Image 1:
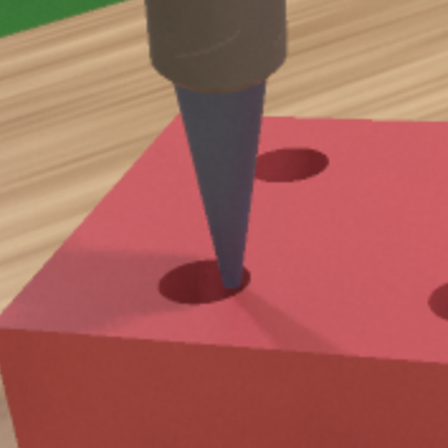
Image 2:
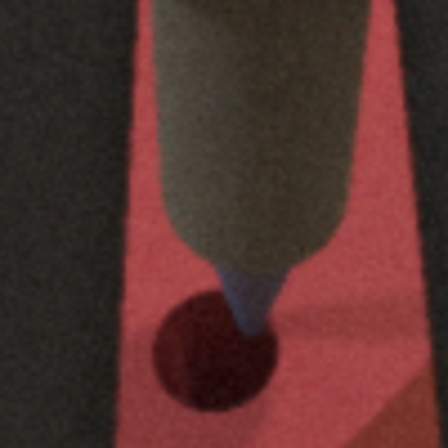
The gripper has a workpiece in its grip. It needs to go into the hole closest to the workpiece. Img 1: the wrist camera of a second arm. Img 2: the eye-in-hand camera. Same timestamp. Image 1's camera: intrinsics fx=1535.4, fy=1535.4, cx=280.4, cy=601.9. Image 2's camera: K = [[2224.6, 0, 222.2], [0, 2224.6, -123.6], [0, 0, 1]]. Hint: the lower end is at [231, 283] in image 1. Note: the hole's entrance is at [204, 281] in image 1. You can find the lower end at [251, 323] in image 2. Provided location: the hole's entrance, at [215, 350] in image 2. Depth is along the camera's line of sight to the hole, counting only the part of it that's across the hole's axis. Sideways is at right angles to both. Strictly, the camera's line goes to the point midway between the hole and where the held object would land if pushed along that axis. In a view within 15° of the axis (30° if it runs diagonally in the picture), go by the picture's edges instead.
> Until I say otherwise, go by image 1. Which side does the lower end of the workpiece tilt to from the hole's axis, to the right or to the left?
Left

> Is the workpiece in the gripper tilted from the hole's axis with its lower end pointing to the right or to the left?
Left

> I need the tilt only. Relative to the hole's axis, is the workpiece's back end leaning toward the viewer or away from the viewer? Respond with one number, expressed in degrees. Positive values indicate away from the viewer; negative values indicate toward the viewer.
-8

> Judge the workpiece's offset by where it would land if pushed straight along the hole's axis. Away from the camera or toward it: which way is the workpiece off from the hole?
toward
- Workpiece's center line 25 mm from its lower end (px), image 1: [219, 73]
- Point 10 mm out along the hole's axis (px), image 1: [192, 197]
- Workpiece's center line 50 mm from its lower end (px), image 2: [259, 32]
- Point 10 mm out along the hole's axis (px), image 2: [195, 304]
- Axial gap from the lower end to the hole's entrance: 0 mm
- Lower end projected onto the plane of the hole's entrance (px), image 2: [251, 324]
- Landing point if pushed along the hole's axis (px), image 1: [232, 286]
